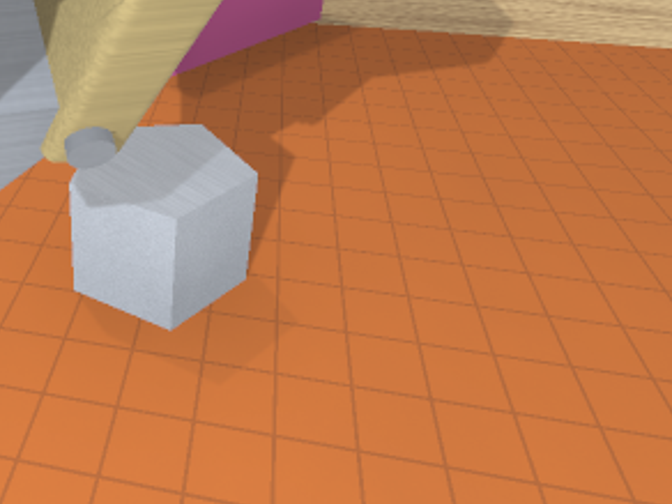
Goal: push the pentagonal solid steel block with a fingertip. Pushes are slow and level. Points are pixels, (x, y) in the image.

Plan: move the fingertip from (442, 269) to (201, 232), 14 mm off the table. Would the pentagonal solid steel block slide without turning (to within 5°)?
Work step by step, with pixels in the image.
In the image, it goes mostly left.
The center of mass is at (158, 217). Projected to the push's height, it's at (158, 226).
The push's line passes through the center of mass.
Pushing left, through the center of mass, slides it with almost no turn.
Answer: Yes
